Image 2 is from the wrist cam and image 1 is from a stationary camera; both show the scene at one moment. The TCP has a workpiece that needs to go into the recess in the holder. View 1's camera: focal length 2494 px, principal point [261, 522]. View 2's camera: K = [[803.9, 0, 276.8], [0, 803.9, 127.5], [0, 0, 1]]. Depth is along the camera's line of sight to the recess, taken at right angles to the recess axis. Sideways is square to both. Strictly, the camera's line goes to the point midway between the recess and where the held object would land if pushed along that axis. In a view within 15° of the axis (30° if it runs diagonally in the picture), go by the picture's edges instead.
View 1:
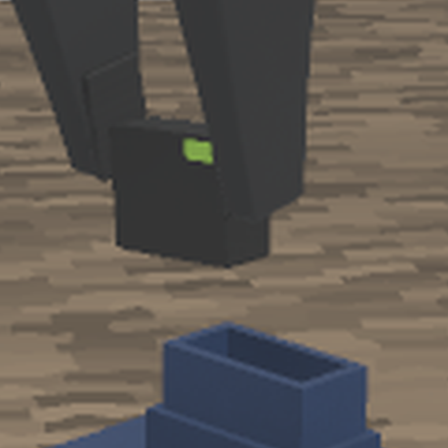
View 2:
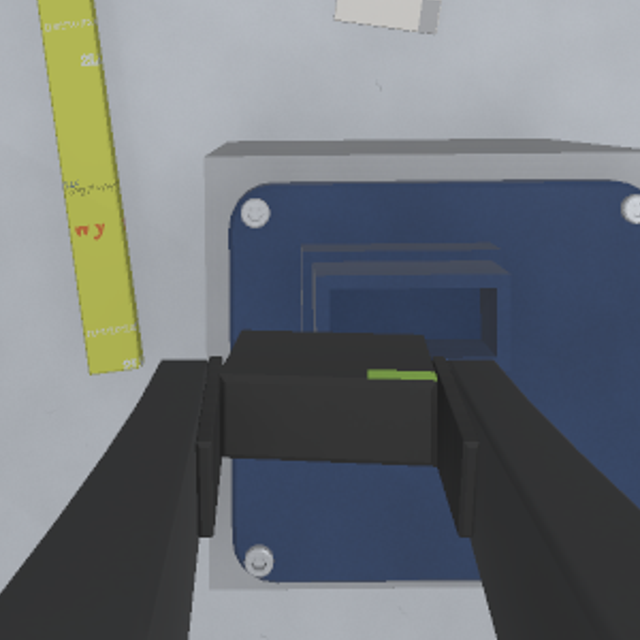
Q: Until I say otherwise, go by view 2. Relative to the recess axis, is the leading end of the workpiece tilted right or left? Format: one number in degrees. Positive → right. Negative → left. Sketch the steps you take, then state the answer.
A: Leading end at [331, 366]
20 mm back along its center line: [327, 413]
If it were straight, that would be at [342, 414]
The difference has a component of 13.3 px left
At about 7.62 px/mm, that's 13.3 / 7.62 = 1.7 mm
Its rear end leans asin(1.7 / 20) = 5° that way, so its leading end points right
=> +5
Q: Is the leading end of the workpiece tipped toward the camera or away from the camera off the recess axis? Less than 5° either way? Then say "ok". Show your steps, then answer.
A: Leading end at [331, 366]
20 mm back along its center line: [327, 413]
If it were straight, that would be at [342, 414]
The difference has a component of 6.0 px toward the camera
At about 7.57 px/mm, that's 6.0 / 7.57 = 0.8 mm
Its rear end leans asin(0.8 / 20) = 2° that way, so its leading end points away from the camera
=> ok
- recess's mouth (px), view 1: [263, 354]
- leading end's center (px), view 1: [193, 254]
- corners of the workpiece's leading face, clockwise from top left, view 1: [123, 250], [160, 240], [264, 258], [227, 268]
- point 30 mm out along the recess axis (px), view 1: [267, 190]
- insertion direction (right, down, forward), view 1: [-0.02, 0.92, 0.39]
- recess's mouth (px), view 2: [413, 323]
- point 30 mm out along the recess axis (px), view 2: [450, 381]
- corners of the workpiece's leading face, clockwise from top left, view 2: [248, 334], [417, 338], [417, 398], [248, 392]
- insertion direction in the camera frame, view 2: [0.00, -0.02, 1.00]
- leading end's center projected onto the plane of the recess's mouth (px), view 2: [325, 337]
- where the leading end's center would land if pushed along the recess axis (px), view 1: [192, 336]
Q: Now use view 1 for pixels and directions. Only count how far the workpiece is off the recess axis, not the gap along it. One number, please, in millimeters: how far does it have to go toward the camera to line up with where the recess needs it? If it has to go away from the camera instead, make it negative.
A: +8.9 mm
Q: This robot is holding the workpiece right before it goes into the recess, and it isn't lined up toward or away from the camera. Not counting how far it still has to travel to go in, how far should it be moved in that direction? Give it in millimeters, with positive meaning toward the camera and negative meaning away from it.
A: +8.9 mm
